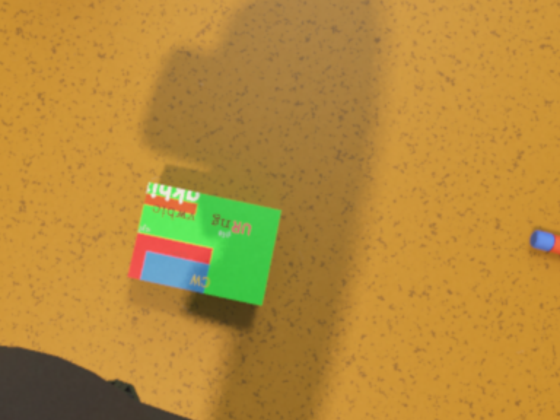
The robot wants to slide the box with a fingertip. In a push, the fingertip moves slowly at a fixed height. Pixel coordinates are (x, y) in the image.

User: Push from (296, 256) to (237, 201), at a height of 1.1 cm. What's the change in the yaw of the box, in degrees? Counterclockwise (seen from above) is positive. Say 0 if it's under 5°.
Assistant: 32
